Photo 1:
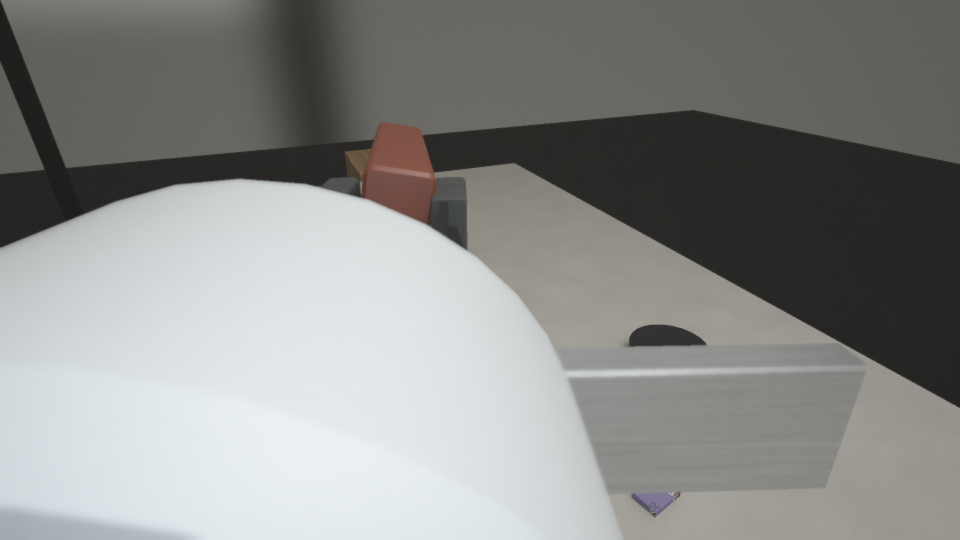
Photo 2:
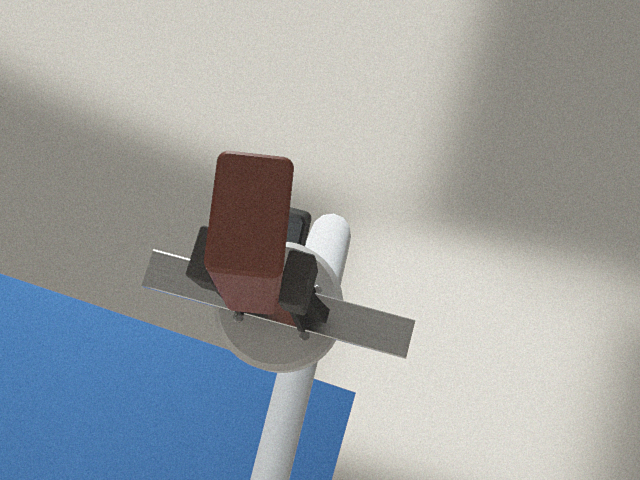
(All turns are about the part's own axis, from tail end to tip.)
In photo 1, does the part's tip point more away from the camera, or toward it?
Away
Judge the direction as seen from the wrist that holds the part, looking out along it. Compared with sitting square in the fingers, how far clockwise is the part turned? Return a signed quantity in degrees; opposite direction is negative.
+10.1
